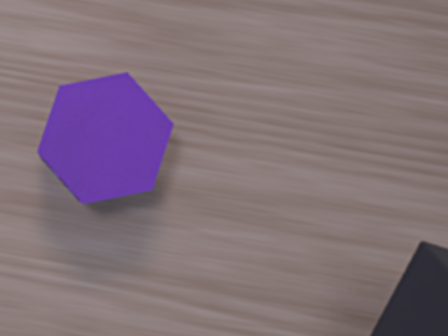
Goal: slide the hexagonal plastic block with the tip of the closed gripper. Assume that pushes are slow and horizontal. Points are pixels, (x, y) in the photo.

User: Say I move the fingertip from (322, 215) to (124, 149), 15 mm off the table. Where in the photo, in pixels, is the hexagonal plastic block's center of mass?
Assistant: (101, 141)

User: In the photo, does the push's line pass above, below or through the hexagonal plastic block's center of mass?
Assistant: Through it

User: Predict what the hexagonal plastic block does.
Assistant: It slides along with almost no turn.
